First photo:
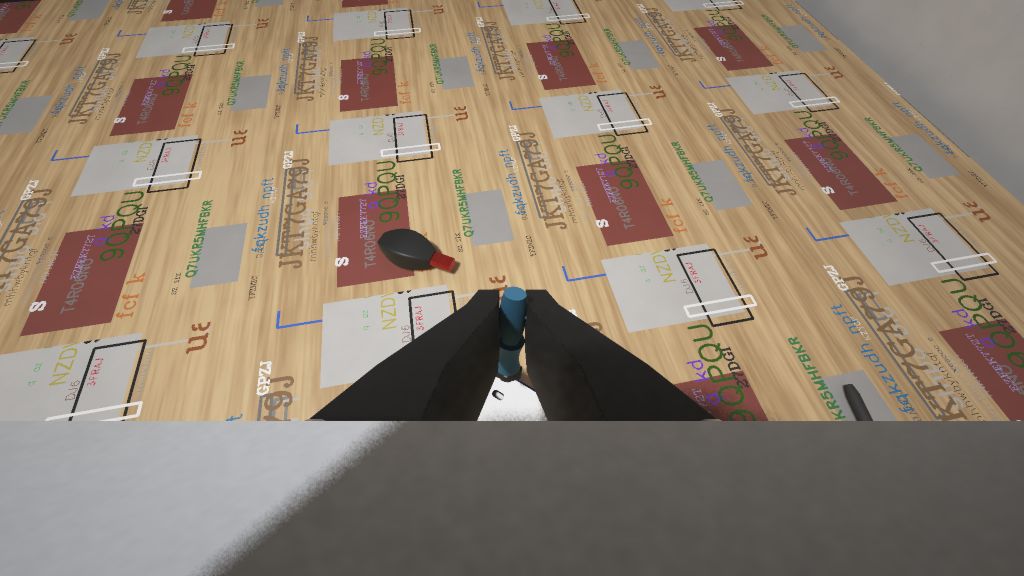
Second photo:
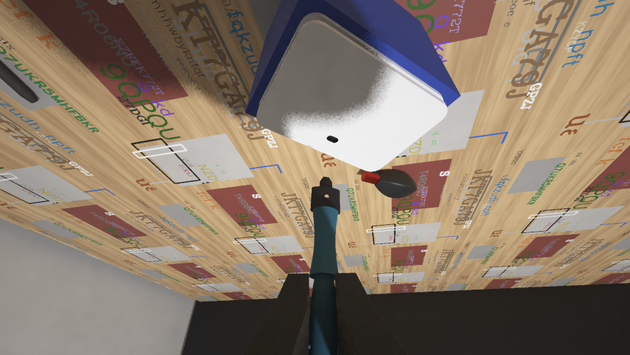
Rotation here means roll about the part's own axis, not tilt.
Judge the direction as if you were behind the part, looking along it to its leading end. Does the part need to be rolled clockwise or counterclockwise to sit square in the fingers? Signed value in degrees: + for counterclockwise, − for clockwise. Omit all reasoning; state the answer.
10.0

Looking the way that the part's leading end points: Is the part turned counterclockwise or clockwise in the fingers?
Clockwise

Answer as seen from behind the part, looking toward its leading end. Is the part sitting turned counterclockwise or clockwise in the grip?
Clockwise
